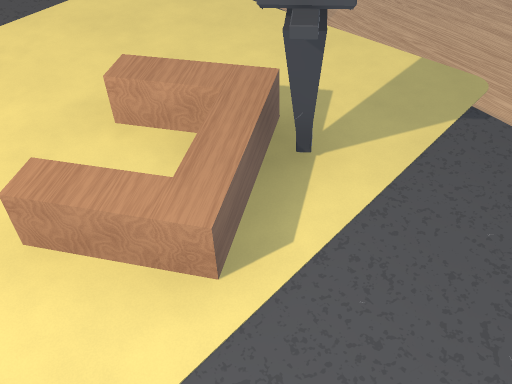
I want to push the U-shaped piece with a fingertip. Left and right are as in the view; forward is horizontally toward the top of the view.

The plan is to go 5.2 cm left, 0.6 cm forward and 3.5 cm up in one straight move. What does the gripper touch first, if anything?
The U-shaped piece
